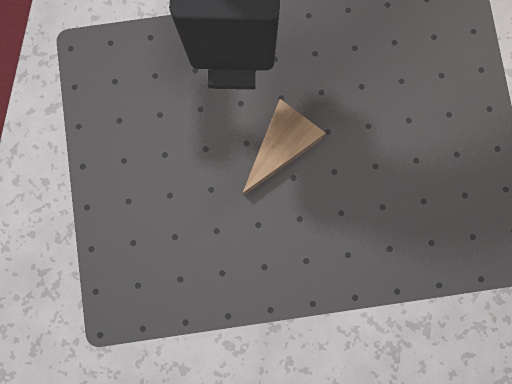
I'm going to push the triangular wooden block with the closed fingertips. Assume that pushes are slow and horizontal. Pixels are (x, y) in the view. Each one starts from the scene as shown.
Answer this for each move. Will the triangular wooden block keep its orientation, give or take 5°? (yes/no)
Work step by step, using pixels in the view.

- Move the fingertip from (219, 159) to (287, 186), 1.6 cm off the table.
Center of mass: (282, 144)
Looking along the push, its line passes 3.4 cm right of the center of mass.
Pushing on the right turns it counterclockwise.
Answer: no

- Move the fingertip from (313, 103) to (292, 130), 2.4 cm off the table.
Center of mass: (282, 144)
The line of the push goes through the center of mass.
That leaves almost no lever to turn it.
Answer: yes

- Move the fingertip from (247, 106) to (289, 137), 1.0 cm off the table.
Center of mass: (282, 144)
Looking along the push, its line passes 1.1 cm left of the center of mass.
Pushing on the left turns it clockwise.
Answer: no

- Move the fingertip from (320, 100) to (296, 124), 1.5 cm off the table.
Center of mass: (282, 144)
Looking along the push, its line passes 0.3 cm right of the center of mass.
That leaves almost no lever to turn it.
Answer: yes

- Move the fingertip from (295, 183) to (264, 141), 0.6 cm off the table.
Center of mass: (282, 144)
Looking along the push, its line passes 1.0 cm left of the center of mass.
Pushing on the left turns it clockwise.
Answer: no

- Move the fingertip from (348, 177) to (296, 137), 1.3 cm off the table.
Center of mass: (282, 144)
Looking along the push, its line passes 1.4 cm right of the center of mass.
Pushing on the right turns it counterclockwise.
Answer: no

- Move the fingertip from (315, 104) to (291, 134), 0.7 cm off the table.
Center of mass: (282, 144)
The line of the push goes through the center of mass.
That leaves almost no lever to turn it.
Answer: yes
